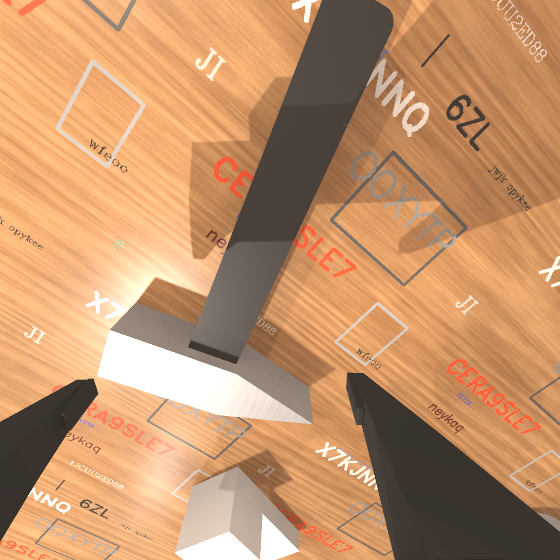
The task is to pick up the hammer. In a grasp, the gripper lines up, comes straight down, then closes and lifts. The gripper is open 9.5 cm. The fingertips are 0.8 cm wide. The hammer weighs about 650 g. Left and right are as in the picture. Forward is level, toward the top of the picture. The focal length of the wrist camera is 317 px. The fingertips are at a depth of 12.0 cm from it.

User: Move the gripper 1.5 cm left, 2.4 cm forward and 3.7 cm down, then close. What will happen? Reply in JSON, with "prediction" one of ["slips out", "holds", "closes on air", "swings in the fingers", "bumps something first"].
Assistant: {"prediction": "closes on air"}

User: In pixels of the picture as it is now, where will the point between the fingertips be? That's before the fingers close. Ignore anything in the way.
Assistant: (197, 286)

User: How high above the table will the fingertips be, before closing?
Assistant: 2.6 cm
